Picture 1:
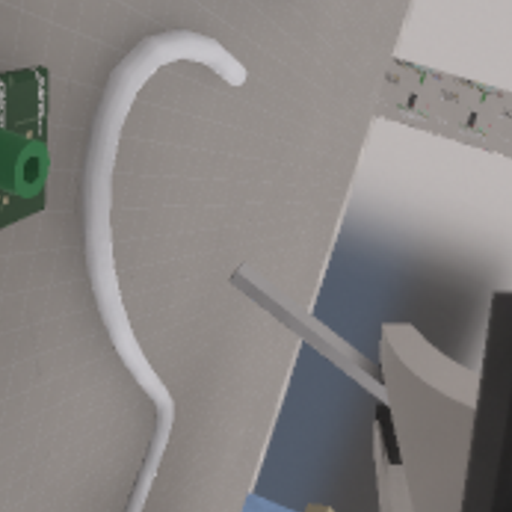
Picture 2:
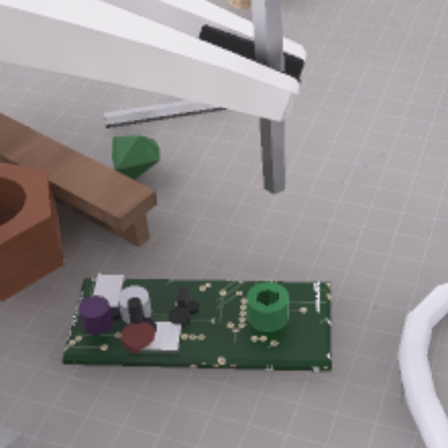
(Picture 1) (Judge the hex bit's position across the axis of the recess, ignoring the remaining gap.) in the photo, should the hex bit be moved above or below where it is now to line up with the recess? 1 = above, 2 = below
1

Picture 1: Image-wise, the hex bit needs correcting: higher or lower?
Higher

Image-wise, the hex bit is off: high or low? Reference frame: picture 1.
Low

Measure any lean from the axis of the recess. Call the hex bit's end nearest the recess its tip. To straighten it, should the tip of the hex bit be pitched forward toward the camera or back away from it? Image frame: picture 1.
The tip should be pitched back away from the camera.

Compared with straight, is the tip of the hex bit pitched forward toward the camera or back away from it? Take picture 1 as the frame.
The tip is pitched forward toward the camera.

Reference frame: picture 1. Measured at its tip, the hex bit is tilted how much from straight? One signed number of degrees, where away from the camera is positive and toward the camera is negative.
-9°

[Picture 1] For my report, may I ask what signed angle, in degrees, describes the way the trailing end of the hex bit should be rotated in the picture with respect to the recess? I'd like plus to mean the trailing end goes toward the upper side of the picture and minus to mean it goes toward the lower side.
+18°

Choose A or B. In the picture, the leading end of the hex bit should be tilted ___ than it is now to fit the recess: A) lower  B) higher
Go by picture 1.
A

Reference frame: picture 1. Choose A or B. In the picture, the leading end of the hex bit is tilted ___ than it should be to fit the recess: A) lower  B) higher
B

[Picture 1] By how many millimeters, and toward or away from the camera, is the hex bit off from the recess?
4.7 mm away from the camera.

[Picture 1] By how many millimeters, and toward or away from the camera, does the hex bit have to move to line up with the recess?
4.7 mm toward the camera.
